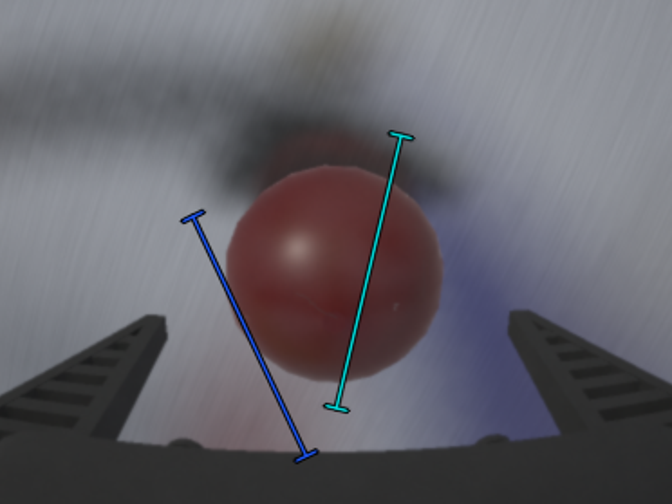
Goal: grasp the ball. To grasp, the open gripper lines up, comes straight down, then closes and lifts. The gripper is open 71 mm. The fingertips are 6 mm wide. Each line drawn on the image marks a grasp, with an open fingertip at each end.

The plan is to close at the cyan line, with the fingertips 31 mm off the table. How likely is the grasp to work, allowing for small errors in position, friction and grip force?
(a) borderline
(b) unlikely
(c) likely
c
